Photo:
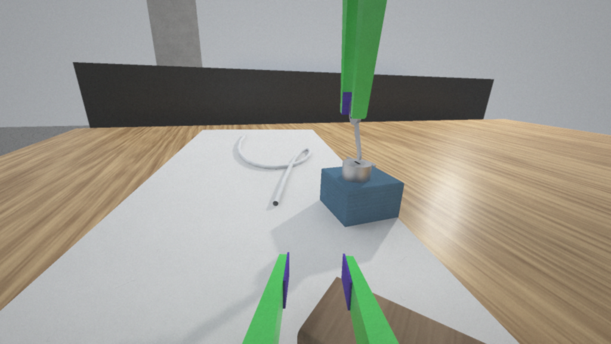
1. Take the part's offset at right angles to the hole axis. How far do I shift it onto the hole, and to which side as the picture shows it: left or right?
1 mm to the left
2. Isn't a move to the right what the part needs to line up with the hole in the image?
No
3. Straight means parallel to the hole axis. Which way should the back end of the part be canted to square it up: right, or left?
It should be canted right.
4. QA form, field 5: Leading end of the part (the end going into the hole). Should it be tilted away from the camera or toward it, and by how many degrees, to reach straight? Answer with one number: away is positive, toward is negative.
18°
